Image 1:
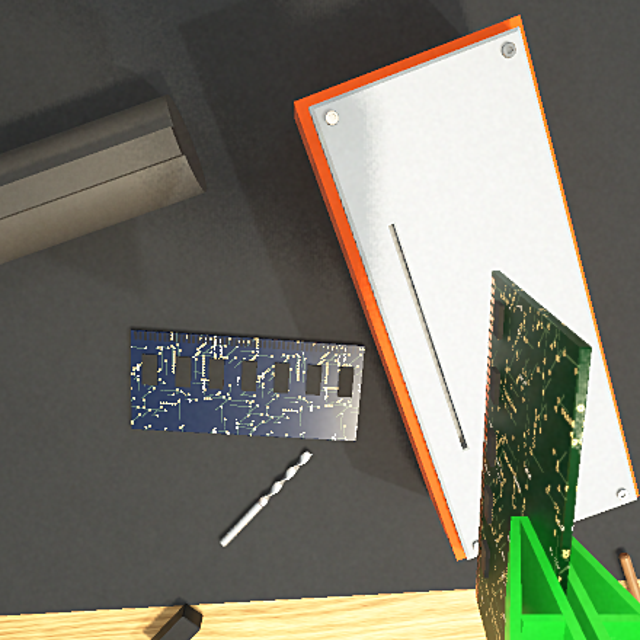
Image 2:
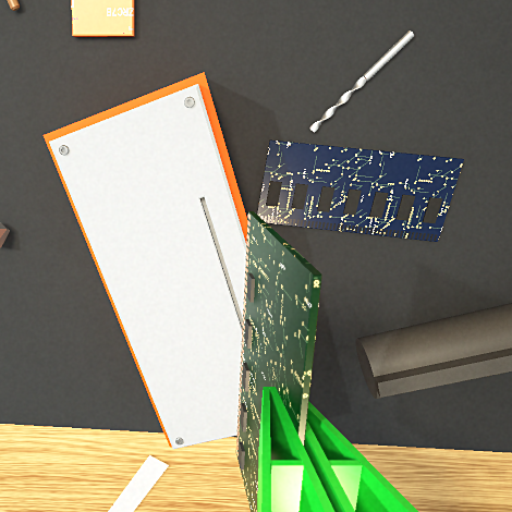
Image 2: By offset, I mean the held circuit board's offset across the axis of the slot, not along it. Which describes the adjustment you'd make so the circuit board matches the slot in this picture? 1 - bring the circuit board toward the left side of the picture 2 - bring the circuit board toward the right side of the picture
1
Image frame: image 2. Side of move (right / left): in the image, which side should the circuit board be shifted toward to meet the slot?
Left
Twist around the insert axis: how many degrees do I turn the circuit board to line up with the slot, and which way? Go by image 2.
18.7°, counterclockwise
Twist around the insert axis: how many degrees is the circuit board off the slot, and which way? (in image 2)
18.7°, clockwise
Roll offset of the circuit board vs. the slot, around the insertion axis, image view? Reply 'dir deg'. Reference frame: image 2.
cw 18.7
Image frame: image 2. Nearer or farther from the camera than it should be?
nearer
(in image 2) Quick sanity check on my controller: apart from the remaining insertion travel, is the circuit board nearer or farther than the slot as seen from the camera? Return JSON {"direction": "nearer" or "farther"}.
{"direction": "nearer"}
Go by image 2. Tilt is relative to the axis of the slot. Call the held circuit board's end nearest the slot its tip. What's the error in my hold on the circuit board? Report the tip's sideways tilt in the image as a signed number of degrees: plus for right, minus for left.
-5.7°
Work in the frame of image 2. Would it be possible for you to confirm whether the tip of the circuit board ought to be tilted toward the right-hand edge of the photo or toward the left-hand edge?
It ought to be tilted toward the right-hand edge.
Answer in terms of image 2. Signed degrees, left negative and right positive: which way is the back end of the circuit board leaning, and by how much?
+5.7°
